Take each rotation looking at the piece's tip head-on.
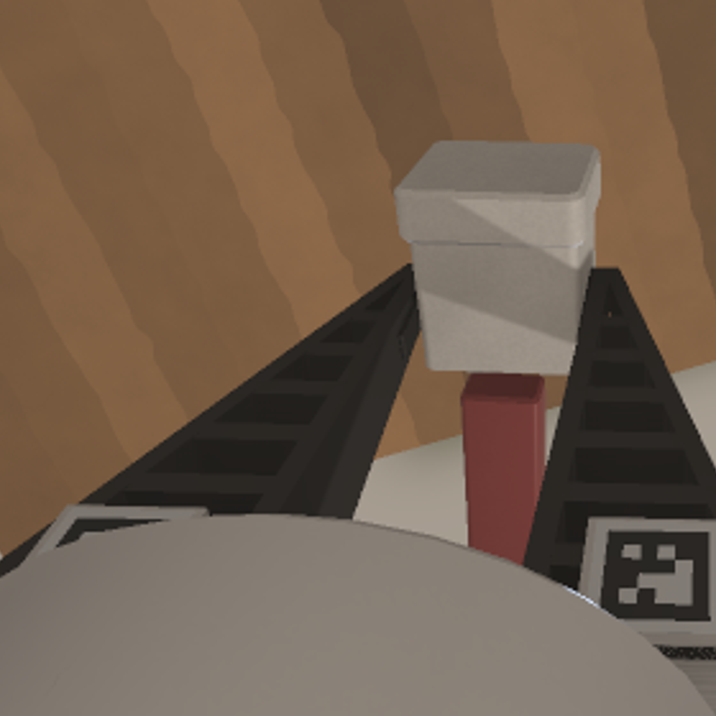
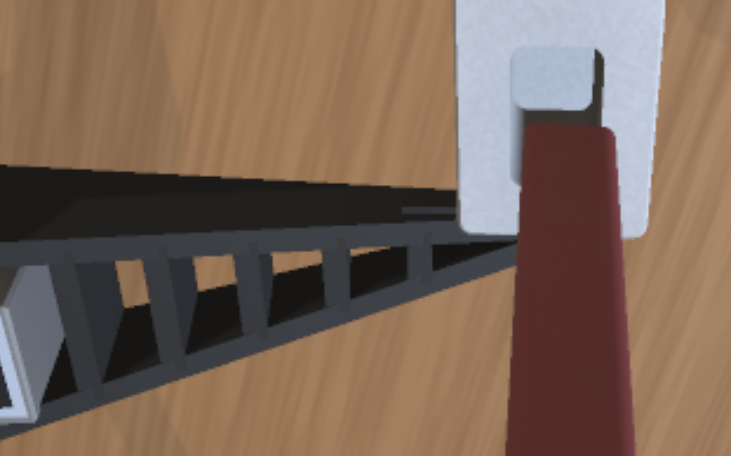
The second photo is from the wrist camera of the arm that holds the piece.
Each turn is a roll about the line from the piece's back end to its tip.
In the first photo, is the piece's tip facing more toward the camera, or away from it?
toward
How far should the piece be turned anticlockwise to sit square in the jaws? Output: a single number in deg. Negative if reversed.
-3.4
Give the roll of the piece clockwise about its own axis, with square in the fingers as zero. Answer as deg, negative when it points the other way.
-3.4
